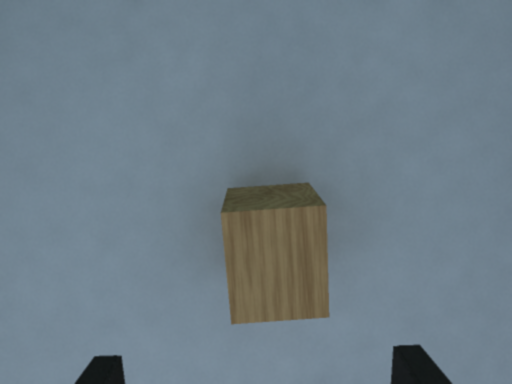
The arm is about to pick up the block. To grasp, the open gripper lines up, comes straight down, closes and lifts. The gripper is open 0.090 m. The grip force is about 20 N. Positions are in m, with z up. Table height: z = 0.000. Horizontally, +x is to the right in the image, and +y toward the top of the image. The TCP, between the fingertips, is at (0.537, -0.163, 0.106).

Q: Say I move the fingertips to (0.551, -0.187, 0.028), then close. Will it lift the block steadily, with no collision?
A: No
